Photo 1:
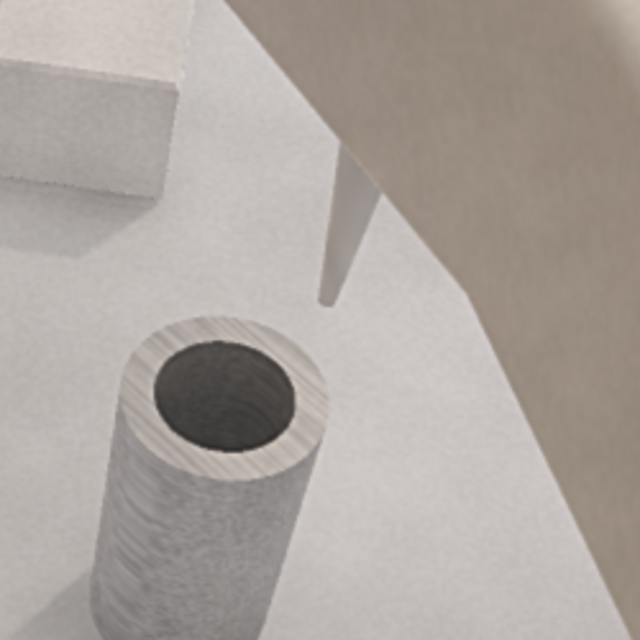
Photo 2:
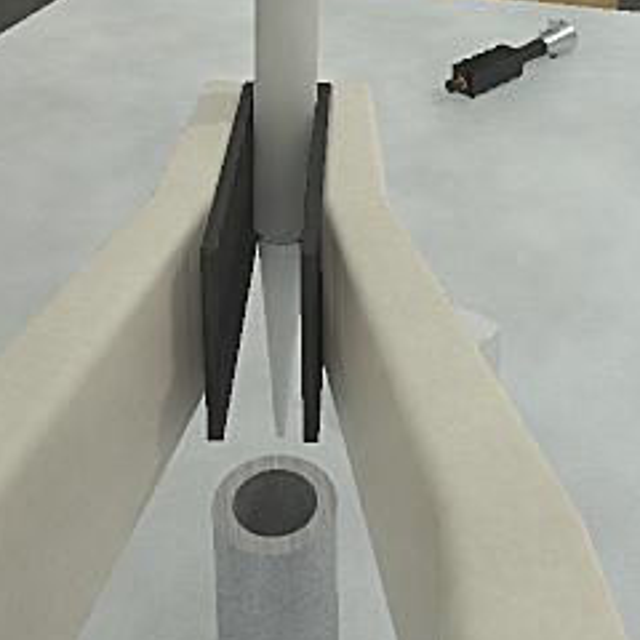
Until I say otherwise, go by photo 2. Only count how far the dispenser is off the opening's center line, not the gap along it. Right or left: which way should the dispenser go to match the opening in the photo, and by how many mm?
Left, 1.1 mm

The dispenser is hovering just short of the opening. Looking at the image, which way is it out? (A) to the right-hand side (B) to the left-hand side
A

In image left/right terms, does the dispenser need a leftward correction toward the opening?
Yes

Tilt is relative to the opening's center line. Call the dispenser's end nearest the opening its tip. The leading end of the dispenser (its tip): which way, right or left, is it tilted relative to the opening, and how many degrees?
Left, 2°

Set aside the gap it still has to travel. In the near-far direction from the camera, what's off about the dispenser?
It's too near the camera.

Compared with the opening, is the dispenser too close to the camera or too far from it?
Too close

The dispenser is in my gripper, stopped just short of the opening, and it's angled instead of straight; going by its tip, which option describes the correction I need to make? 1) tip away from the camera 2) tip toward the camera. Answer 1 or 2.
1

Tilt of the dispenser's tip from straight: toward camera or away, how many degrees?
Toward, 2°
